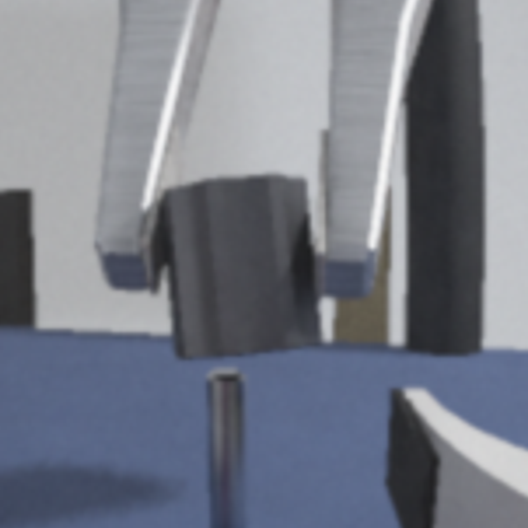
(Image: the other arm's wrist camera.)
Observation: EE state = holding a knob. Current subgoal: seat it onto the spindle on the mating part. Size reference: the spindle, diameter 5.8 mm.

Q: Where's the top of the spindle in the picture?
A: (226, 371)

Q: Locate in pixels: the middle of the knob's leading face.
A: (248, 350)

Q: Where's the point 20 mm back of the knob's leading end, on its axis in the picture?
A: (234, 211)

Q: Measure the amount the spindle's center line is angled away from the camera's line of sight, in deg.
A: 78°

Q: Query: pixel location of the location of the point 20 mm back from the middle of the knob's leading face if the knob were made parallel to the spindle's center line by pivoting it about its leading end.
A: (247, 209)

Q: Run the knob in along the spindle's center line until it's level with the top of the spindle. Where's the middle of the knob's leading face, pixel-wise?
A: (248, 378)

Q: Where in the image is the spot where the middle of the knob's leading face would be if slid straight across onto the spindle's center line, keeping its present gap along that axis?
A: (225, 345)

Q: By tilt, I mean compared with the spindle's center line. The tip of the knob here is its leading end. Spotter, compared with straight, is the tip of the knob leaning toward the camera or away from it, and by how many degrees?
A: Toward the camera, 7°

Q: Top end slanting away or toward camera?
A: away

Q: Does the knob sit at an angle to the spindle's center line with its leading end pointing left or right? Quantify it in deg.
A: Right, 5°

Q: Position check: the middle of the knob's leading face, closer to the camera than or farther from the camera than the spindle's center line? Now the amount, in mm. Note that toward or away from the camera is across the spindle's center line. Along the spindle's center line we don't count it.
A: Can't tell exactly from this view: somewhere between 8.0 mm closer and 3.0 mm farther. A closer look or another angle would help.

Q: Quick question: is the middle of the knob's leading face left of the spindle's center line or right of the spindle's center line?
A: Right

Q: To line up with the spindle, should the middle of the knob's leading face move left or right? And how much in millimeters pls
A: Left, 3.3 mm
